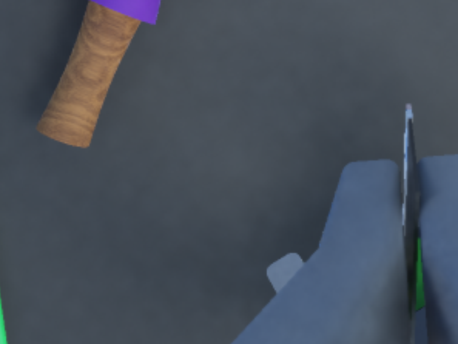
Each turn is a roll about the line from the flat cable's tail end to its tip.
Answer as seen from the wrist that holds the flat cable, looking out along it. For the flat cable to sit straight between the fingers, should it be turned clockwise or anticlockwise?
anticlockwise
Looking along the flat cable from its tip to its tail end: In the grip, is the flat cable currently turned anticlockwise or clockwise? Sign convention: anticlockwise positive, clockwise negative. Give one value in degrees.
5
